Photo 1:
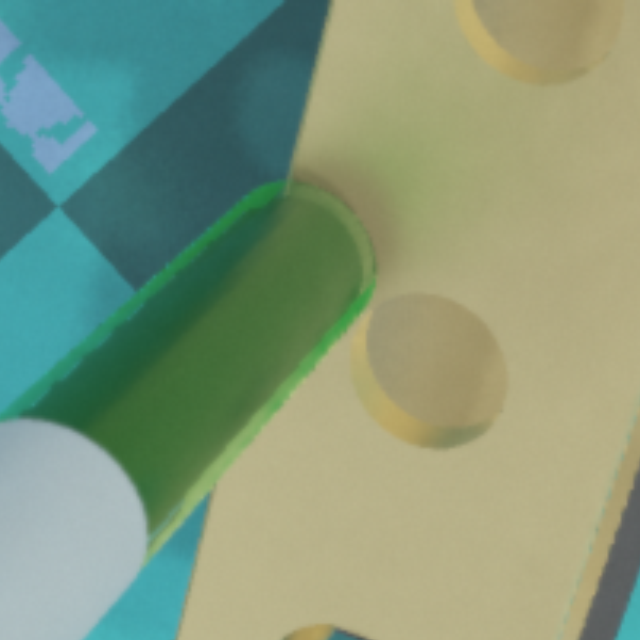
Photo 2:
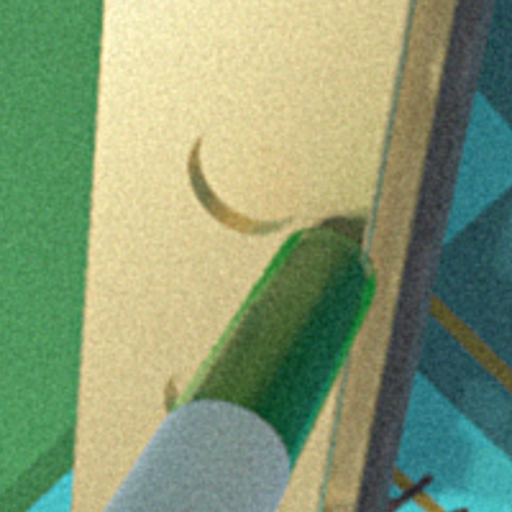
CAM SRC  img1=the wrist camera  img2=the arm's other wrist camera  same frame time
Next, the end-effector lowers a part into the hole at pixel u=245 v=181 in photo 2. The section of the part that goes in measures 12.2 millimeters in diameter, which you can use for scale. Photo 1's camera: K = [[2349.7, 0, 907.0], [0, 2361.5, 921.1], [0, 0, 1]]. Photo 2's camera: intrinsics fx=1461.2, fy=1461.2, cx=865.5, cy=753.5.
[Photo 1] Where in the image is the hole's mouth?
(428,372)

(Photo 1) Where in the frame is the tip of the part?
(304,255)

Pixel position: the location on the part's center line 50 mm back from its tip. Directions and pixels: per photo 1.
(54,509)

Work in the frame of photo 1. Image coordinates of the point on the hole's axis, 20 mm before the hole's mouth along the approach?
(365,460)

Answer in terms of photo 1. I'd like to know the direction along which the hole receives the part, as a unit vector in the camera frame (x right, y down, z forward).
[0.07, -0.52, 0.85]

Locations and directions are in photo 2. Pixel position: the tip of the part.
(327,273)

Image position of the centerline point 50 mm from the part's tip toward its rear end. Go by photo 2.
(225,456)

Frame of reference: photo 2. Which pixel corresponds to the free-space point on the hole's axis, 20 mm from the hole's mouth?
(197,241)

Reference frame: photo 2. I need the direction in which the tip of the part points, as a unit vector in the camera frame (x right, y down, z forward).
[-0.09, -0.61, 0.79]

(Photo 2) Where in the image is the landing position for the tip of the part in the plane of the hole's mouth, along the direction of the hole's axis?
(332,264)

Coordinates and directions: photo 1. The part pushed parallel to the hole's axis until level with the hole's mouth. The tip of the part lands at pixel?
(315,244)

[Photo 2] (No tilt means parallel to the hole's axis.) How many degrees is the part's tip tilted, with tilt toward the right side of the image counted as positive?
-2°

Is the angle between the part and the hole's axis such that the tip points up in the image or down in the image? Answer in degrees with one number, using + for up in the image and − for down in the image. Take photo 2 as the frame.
-1

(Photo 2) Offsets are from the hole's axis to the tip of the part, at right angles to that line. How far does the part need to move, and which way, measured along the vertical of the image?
10 mm toward the top

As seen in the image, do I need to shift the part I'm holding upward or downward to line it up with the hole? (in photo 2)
upward

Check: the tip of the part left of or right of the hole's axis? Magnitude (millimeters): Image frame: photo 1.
left, 8 mm

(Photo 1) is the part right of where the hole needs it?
no
